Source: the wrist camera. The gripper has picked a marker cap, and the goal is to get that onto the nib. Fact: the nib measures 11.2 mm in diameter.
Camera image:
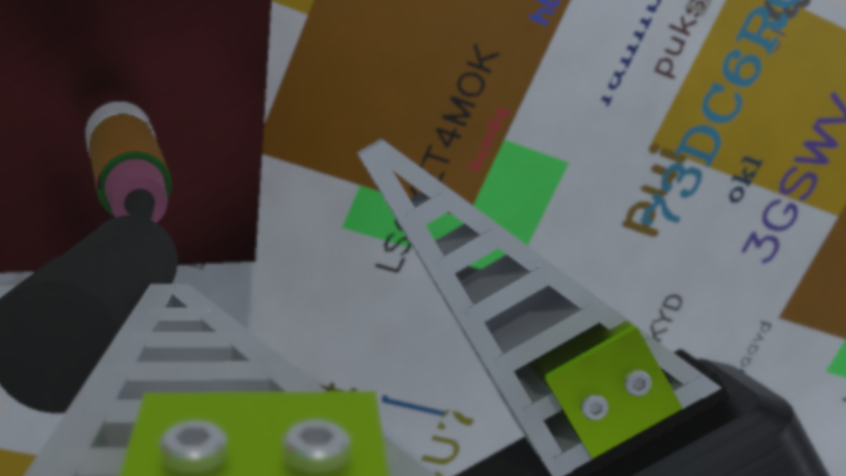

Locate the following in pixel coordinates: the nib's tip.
[142, 214]
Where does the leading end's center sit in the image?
[131, 260]
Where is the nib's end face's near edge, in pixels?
[140, 205]
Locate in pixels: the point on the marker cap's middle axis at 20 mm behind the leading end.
[104, 290]
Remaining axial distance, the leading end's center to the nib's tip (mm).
21.8 mm
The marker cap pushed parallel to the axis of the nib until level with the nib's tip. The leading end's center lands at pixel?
[119, 208]
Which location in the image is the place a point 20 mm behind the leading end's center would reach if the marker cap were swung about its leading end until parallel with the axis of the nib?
[146, 323]
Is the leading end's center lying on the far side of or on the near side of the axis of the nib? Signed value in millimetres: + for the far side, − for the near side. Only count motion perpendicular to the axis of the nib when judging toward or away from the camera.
-2.3
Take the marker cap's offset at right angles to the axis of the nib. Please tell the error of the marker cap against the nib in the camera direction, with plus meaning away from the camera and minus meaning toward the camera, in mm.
-2.3 mm
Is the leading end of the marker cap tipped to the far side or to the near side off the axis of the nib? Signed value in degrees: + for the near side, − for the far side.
-17
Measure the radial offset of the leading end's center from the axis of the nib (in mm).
4.3
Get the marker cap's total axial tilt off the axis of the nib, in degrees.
21
